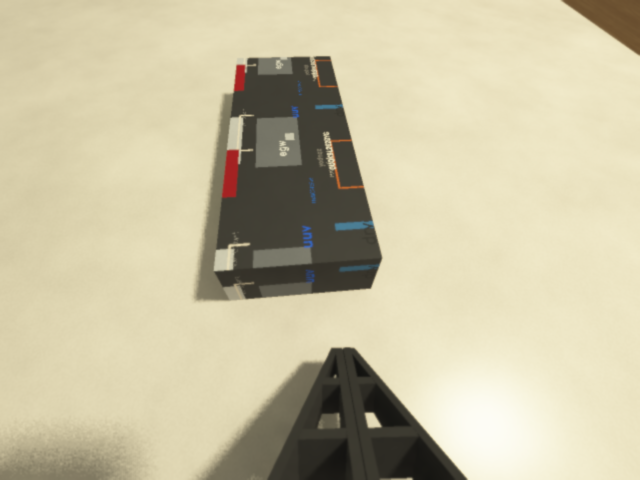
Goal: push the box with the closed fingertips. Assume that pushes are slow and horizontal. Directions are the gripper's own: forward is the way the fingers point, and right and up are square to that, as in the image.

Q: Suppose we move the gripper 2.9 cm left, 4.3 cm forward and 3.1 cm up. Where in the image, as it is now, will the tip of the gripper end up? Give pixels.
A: (264, 223)

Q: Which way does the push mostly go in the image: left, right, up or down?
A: up

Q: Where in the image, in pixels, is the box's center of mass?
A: (291, 151)

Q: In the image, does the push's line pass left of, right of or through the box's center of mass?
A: Left of it

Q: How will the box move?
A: It slides, and turns clockwise by about 10° (seen from above).

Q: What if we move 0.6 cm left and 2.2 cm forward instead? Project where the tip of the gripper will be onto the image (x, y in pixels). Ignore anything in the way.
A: (320, 316)
